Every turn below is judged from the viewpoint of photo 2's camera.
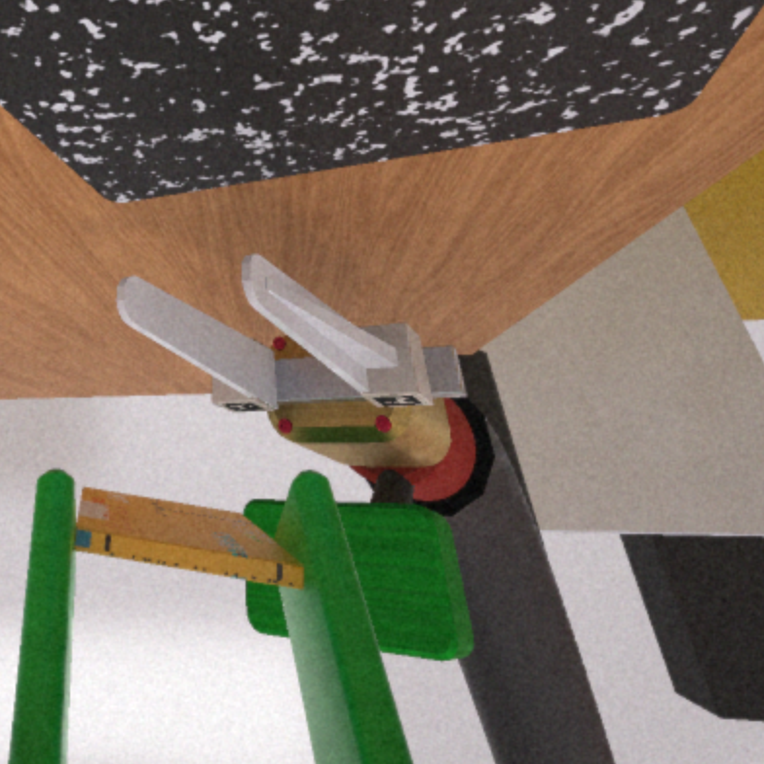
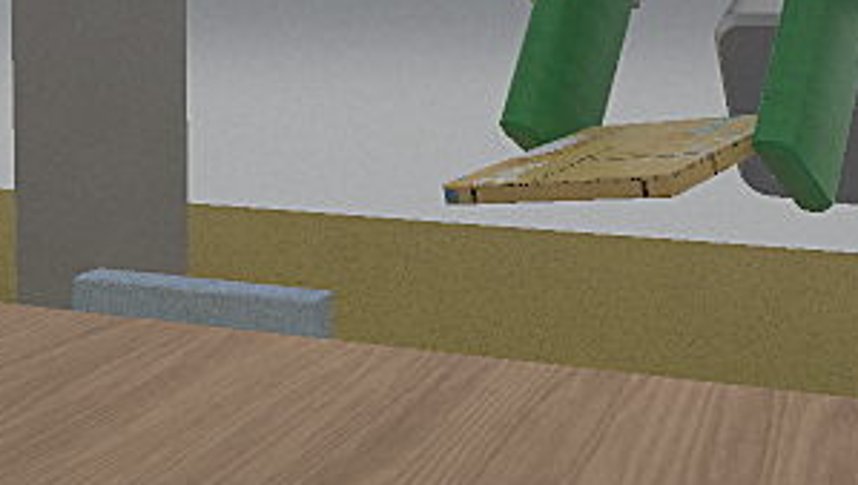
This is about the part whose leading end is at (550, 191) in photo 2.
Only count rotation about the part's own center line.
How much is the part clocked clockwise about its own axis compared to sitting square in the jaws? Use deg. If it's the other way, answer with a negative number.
-8
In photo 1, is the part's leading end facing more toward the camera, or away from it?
Away
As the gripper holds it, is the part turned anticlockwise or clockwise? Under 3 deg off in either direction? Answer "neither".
Anticlockwise
